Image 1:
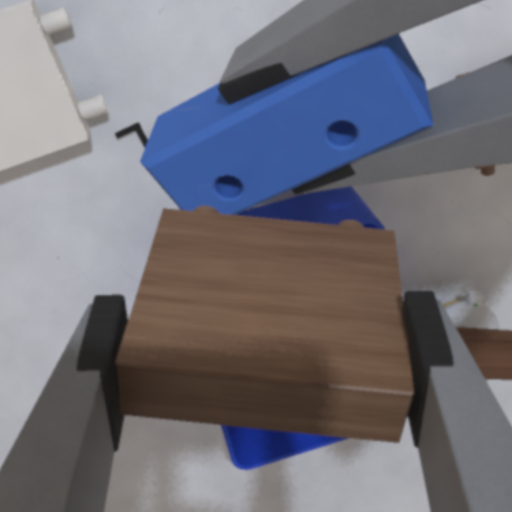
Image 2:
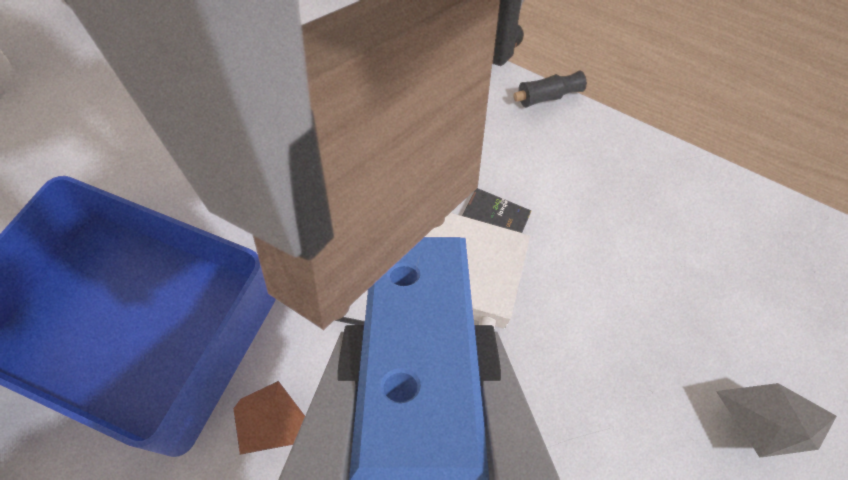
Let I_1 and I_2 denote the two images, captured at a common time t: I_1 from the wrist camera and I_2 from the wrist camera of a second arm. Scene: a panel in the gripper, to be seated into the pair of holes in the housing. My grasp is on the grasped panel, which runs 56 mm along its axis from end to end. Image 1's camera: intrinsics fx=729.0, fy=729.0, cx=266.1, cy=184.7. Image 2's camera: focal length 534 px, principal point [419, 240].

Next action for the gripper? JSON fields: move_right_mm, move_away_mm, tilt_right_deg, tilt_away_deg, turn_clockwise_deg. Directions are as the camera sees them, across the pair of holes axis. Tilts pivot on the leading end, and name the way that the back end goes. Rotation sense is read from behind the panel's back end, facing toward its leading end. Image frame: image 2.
{"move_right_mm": 3.4, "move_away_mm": -2.4, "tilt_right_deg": -1, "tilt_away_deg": 2, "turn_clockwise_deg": -36}
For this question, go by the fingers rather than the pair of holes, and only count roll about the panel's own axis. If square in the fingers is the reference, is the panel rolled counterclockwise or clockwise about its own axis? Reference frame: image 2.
Clockwise
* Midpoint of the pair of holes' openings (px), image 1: [283, 162]
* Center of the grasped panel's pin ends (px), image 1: [278, 222]
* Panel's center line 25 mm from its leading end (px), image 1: [271, 291]
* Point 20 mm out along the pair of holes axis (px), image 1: [277, 208]
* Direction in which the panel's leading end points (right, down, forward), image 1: [0.07, -0.57, 0.82]
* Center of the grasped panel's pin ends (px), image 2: [385, 260]
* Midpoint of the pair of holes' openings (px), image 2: [402, 324]
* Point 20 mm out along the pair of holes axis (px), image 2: [400, 268]
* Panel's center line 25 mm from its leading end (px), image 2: [382, 173]
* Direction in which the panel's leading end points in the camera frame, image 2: [-0.02, 0.73, 0.69]
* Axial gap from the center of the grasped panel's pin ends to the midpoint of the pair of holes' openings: 20.6 mm
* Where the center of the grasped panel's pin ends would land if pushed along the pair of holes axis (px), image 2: [388, 317]
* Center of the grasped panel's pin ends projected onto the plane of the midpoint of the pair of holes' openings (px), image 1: [283, 175]
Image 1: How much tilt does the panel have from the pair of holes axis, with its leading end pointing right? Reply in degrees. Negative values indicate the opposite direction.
-1
